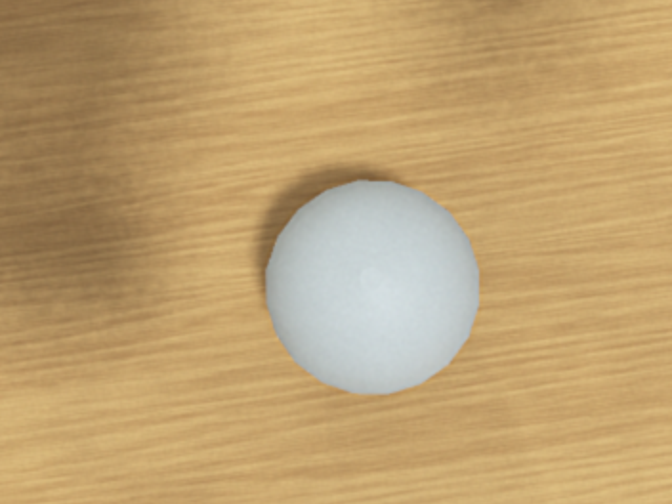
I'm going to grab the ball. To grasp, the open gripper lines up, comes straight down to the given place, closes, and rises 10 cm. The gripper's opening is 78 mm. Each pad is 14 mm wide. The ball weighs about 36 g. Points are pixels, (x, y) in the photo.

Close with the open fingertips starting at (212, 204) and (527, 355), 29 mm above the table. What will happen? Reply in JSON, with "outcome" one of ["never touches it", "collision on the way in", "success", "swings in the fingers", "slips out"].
{"outcome": "success"}
